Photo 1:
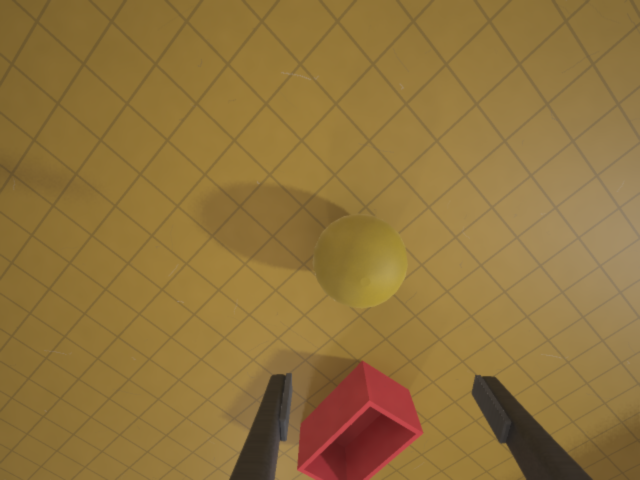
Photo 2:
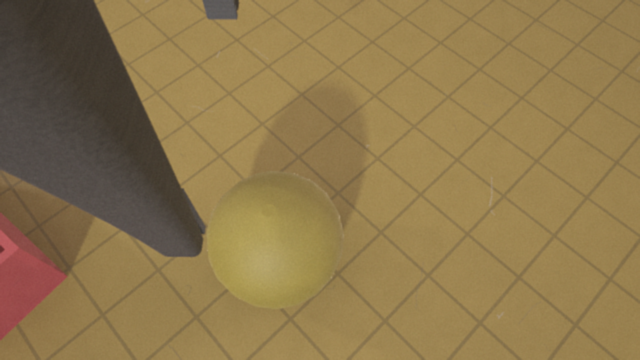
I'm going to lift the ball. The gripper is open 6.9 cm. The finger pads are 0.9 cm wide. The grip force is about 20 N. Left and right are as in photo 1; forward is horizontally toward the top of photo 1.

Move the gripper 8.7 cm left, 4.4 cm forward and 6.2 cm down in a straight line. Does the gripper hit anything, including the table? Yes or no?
No
